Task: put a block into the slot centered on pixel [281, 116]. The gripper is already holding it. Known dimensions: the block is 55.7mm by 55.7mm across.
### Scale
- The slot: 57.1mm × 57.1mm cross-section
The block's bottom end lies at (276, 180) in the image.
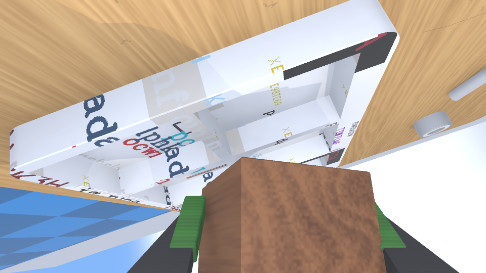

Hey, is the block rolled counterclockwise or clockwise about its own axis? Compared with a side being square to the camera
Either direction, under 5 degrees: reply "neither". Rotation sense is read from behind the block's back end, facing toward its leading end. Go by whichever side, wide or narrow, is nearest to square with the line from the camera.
clockwise
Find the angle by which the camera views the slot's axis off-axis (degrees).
67.8 degrees
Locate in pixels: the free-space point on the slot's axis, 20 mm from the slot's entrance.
(297, 161)
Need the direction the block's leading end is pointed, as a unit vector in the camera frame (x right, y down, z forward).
[0.00, -0.93, 0.37]
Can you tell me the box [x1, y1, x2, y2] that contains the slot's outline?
[193, 52, 360, 156]
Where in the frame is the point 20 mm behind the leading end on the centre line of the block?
(278, 226)
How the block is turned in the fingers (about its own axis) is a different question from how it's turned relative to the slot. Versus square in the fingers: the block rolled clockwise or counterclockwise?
clockwise
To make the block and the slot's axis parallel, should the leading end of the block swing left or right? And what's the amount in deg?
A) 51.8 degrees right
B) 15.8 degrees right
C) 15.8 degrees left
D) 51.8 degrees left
C
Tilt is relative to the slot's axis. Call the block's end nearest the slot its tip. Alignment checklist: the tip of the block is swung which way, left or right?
right
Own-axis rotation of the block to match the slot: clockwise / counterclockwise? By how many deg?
counterclockwise, 32.7 degrees
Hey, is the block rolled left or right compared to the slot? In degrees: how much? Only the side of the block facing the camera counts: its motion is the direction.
right, 32.7 degrees
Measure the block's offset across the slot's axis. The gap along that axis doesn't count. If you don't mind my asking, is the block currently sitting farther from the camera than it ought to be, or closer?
farther
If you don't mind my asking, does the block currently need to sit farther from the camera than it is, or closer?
closer
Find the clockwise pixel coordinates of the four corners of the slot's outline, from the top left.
(193, 113), (360, 52), (340, 119), (232, 156)
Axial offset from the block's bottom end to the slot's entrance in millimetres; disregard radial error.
21 mm
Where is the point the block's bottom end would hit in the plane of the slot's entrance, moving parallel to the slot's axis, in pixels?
(262, 139)
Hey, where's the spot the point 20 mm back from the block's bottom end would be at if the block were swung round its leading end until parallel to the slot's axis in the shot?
(291, 224)
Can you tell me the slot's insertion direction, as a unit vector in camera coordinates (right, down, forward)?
[-0.28, -0.89, 0.36]
